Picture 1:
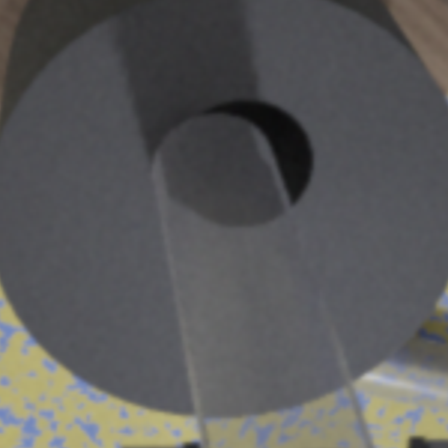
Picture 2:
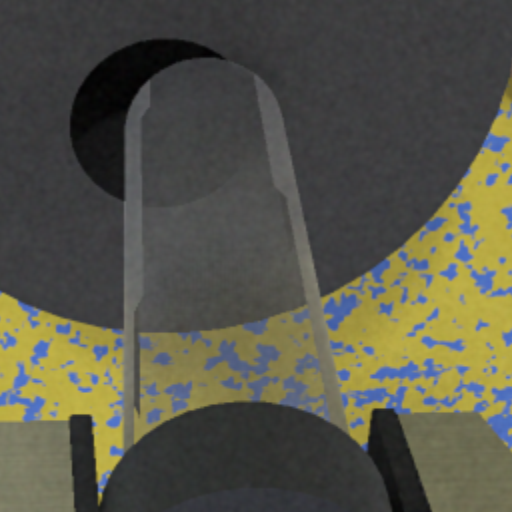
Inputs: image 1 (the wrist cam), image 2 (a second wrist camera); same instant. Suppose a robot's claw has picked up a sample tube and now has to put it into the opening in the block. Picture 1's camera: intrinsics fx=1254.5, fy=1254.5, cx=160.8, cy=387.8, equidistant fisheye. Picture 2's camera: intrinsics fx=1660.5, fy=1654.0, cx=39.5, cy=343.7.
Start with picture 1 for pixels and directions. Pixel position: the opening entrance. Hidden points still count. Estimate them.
(243, 164)
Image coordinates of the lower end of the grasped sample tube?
(212, 165)
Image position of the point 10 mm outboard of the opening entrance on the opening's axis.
(249, 191)
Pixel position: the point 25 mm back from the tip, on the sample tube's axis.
(233, 242)
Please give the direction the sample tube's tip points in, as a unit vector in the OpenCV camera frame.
[-0.09, -0.61, 0.78]
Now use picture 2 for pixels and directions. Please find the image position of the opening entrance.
(162, 125)
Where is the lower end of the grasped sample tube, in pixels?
(203, 129)
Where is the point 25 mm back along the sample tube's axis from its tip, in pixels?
(211, 211)
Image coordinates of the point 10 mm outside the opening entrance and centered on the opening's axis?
(166, 159)
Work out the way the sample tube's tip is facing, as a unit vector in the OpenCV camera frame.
[0.05, -0.49, 0.87]
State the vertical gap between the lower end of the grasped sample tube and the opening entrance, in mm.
0.7
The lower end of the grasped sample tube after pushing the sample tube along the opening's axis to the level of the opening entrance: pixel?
(203, 127)
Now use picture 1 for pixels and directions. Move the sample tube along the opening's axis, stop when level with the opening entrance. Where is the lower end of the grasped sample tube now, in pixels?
(212, 163)
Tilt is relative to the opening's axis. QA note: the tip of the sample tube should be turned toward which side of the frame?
Right
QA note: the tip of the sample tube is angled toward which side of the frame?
Left
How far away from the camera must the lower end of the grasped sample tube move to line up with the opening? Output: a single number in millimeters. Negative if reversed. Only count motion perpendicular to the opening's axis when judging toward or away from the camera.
1.5
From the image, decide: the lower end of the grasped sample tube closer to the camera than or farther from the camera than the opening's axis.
Closer
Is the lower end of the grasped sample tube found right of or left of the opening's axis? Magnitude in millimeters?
5.1 mm left
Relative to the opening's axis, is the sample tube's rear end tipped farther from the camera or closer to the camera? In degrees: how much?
3° farther
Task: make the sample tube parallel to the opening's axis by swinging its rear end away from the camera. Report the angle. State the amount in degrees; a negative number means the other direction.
-3
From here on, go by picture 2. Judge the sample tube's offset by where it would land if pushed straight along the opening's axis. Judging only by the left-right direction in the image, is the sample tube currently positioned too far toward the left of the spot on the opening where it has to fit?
No
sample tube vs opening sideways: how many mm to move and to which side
5.2 mm, left
